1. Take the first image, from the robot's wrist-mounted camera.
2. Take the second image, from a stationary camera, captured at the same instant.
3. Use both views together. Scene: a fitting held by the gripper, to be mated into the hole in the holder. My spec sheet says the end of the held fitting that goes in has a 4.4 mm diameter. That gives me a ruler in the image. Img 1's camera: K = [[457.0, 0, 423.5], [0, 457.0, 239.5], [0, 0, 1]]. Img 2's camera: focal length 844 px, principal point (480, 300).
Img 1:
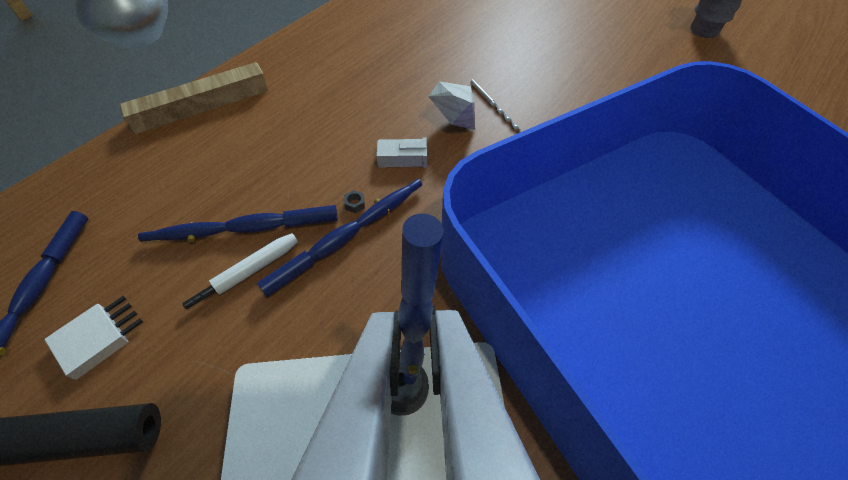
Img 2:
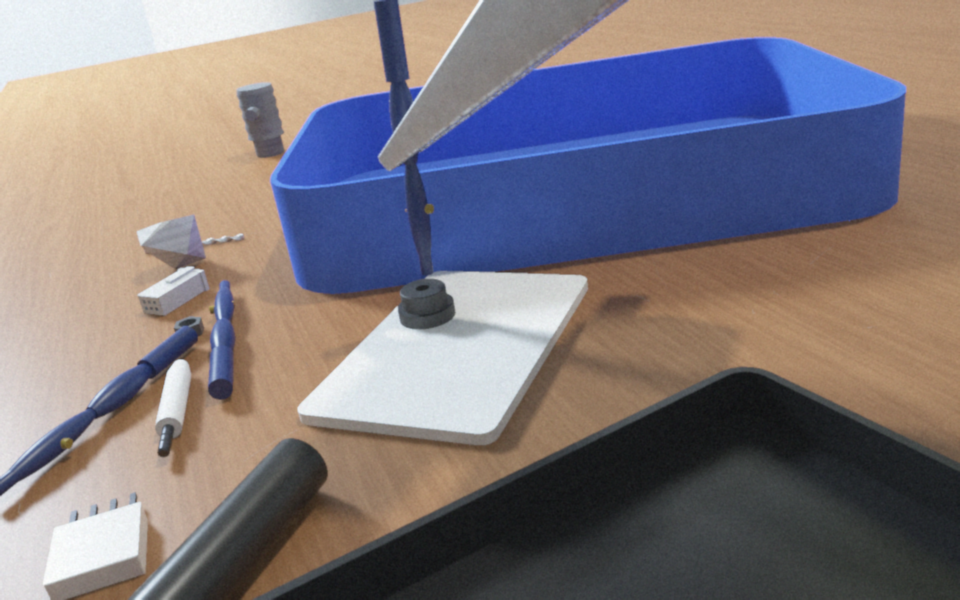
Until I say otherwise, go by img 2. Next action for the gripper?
Swing the fitting's top 3° toward the camera, pivoting on its tip. Shift the fitting 2.7 mm left and 2.3 mm toward the camera. Then guide it straight in.
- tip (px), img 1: (410, 378)
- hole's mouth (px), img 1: (401, 379)
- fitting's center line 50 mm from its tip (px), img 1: (415, 320)
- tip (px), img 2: (427, 273)
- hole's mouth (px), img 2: (422, 287)
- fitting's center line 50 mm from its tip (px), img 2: (405, 132)
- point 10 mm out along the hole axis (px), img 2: (417, 261)
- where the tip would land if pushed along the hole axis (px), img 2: (429, 283)
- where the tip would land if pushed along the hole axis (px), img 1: (410, 381)
